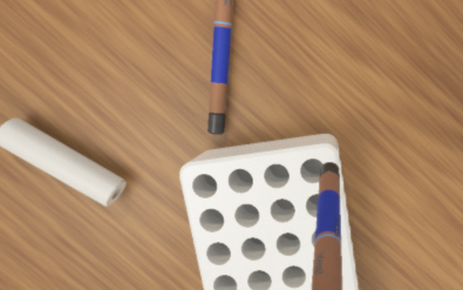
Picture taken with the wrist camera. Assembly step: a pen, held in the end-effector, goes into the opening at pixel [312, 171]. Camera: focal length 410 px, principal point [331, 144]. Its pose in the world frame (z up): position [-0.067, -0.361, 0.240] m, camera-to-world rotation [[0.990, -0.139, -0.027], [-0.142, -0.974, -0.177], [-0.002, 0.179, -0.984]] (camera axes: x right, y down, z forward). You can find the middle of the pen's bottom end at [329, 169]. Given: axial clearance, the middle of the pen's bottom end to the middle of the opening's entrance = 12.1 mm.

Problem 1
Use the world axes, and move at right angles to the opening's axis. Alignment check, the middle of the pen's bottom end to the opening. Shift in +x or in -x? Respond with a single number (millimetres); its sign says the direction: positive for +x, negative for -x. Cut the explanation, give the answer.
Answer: -9.2
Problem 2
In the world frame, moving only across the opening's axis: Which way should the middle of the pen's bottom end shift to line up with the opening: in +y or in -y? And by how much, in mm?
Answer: 2.4 mm -y
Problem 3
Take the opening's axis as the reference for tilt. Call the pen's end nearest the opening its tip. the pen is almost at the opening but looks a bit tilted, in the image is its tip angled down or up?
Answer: its tip is angled up.
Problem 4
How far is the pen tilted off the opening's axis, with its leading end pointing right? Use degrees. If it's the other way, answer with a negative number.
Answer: 0
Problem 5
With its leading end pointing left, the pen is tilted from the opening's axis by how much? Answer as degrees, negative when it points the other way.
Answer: 0
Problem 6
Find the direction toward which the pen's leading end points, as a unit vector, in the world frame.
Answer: [0.03, 0.19, -0.98]
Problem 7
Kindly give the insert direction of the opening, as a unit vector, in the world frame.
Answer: [0.00, 0.00, -1.00]
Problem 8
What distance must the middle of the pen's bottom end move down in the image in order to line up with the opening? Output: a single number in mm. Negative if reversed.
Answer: 3.7
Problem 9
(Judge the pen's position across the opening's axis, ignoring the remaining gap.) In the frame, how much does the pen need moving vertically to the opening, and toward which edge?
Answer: 3.7 mm, toward the bottom edge
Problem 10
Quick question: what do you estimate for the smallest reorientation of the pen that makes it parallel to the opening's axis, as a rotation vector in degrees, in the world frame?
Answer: [-11, 2, 0]
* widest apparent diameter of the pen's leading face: 15 px
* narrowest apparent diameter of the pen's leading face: 14 px
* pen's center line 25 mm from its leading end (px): [329, 194]
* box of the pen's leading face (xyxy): [322, 162, 337, 176]
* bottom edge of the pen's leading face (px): [329, 176]
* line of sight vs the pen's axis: 25°
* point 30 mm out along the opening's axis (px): [309, 187]
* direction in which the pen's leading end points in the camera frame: [0.01, -0.37, 0.93]
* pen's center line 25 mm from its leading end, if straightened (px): [329, 184]
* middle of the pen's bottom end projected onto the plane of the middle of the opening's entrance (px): [329, 164]
